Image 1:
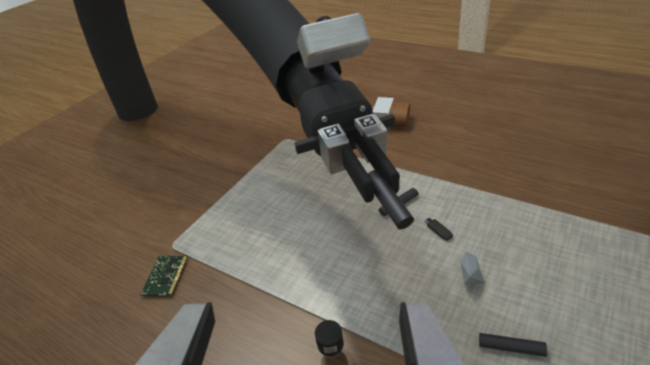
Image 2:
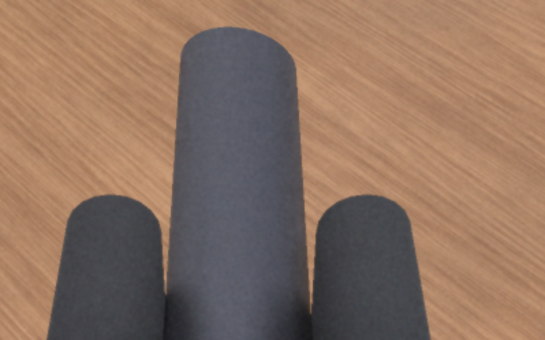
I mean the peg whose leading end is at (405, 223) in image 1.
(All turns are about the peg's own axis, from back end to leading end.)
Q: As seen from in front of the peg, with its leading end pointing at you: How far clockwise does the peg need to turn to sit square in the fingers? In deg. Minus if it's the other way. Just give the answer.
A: 18

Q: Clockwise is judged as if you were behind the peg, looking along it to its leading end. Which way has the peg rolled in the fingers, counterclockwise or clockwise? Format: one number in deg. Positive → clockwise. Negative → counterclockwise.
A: 18

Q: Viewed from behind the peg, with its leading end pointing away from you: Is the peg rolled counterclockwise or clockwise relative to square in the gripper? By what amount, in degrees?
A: Clockwise, 18°

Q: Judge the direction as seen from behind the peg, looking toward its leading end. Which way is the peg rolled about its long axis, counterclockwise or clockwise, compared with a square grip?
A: Clockwise
